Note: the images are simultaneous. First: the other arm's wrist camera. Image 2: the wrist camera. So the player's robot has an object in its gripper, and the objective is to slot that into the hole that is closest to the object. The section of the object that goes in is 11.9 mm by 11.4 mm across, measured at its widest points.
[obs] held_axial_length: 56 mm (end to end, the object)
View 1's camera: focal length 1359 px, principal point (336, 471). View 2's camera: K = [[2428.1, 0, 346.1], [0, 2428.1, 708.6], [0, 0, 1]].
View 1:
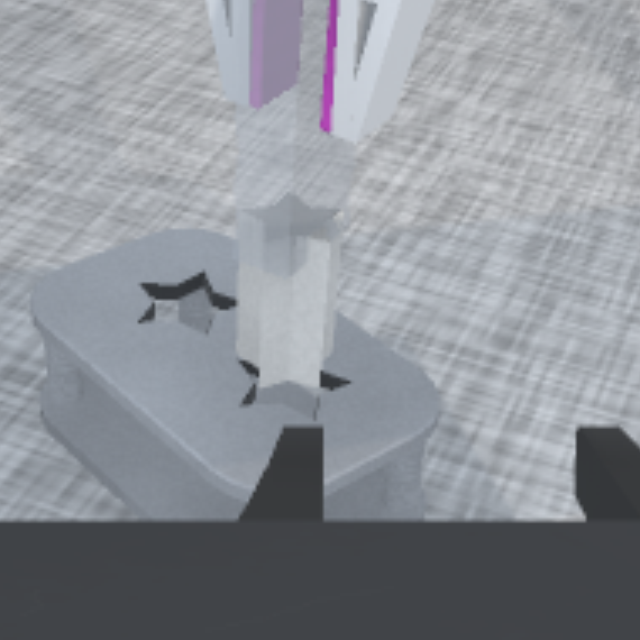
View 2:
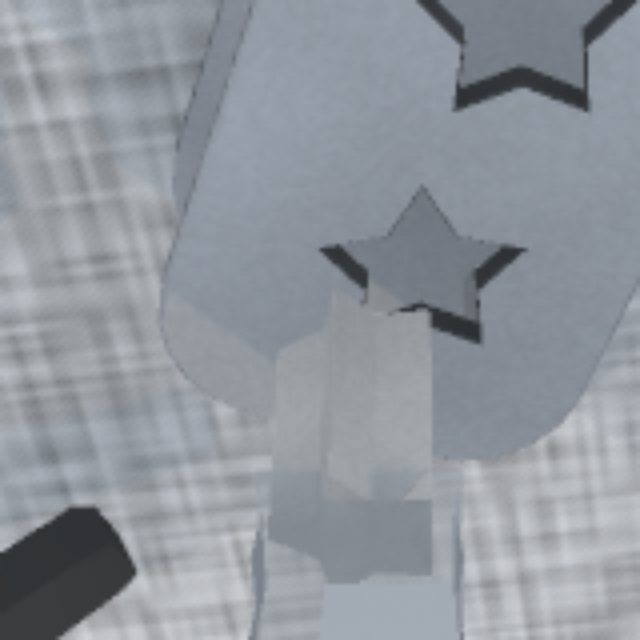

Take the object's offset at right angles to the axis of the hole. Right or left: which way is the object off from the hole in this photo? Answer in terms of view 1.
It's off to the left.
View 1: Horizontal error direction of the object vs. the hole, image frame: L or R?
L
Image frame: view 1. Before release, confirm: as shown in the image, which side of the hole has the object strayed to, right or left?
Left
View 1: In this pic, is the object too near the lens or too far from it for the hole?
Too near
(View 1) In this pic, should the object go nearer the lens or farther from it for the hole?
Farther
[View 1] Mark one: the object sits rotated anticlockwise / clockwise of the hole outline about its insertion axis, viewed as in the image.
anticlockwise
